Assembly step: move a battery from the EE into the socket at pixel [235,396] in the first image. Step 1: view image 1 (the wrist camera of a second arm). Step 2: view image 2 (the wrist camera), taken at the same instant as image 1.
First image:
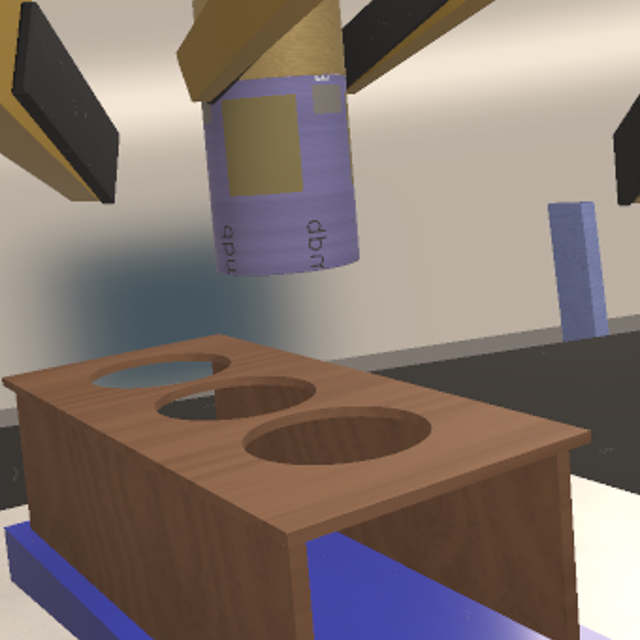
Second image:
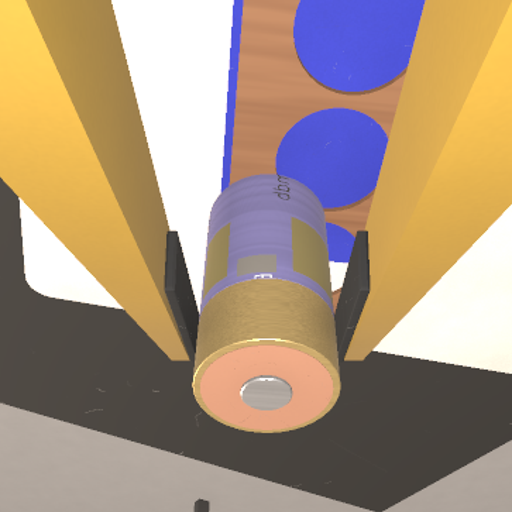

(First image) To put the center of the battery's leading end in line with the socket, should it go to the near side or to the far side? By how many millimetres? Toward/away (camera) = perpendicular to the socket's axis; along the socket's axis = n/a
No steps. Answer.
14.5 mm to the near side
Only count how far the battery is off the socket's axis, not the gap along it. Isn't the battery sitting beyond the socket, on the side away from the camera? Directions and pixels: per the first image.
Yes
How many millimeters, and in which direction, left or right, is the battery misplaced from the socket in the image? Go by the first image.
14.3 mm, right
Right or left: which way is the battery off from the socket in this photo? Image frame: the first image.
It's off to the right.
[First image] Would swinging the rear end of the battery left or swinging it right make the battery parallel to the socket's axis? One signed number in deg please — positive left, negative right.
0
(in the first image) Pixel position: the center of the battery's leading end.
[288, 265]
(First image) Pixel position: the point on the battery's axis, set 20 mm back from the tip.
[281, 178]
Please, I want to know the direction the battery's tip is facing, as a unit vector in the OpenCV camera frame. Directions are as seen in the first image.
[0.08, 0.99, 0.09]
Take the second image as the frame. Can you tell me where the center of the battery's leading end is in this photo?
[267, 224]
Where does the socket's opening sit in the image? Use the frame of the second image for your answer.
[333, 163]
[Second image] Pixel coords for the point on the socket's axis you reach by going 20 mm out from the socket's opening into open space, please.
[337, 201]
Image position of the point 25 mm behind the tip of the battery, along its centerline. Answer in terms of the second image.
[266, 283]
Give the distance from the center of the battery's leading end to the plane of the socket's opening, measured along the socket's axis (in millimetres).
25.7
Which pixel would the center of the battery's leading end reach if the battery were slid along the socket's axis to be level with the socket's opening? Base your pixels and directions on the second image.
[267, 174]
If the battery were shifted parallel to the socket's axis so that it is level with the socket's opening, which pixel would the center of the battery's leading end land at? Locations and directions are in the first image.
[298, 374]
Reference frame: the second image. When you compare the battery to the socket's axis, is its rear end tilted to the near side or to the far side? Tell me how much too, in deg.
0°
